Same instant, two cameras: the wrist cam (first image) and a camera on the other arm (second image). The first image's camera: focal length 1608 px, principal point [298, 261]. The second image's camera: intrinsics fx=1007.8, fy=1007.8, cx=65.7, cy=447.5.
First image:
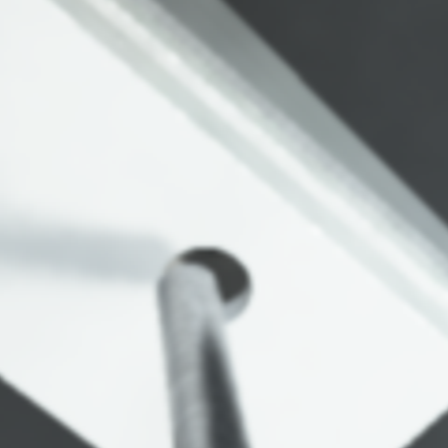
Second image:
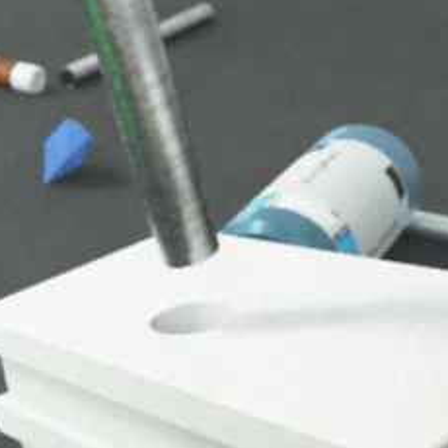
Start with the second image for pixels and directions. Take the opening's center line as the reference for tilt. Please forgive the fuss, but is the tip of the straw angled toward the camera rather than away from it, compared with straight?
No
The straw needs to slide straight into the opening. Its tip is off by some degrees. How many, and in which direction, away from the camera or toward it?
7 degrees, away from the camera.
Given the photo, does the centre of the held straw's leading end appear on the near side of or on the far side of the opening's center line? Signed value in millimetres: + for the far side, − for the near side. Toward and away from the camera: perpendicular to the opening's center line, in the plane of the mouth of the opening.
-5
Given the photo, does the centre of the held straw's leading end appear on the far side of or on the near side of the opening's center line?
near side
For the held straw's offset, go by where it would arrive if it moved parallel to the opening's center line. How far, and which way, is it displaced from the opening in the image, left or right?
1 mm right
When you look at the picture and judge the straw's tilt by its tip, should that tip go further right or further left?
The tip should go further left.
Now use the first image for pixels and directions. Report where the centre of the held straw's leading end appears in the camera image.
[186, 294]
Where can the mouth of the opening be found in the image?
[206, 287]
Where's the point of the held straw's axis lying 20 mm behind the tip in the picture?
[196, 355]
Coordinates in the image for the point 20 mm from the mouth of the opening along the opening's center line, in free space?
[199, 363]
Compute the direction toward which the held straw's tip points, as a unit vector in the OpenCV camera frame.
[-0.13, -0.34, 0.93]
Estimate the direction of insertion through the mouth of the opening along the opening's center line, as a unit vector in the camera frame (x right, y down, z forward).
[-0.01, -0.46, 0.89]
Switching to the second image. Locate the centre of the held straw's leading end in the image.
[190, 253]
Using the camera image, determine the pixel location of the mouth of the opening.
[191, 317]
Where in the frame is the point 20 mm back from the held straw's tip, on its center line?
[149, 114]
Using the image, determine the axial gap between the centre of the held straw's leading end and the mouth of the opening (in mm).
11
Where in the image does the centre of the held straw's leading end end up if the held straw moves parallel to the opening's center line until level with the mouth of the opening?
[201, 329]
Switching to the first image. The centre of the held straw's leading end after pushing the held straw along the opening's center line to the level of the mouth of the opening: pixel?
[191, 253]
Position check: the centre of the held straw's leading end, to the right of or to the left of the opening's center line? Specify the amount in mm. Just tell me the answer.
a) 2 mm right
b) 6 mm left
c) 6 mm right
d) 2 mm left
d
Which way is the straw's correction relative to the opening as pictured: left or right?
Right
